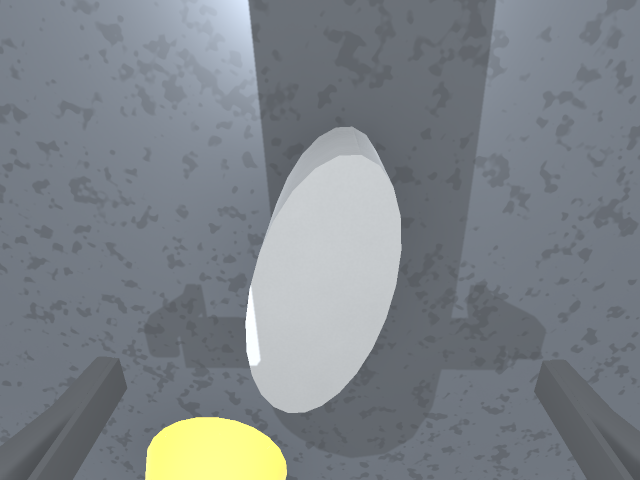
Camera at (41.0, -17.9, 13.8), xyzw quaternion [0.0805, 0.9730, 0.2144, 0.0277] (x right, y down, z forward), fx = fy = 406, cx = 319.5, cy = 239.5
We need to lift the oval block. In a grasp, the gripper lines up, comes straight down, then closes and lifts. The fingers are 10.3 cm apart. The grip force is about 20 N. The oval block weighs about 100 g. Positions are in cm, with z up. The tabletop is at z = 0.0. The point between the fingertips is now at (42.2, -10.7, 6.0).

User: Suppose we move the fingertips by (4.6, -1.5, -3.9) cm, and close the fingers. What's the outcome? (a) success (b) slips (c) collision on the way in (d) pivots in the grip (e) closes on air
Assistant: c
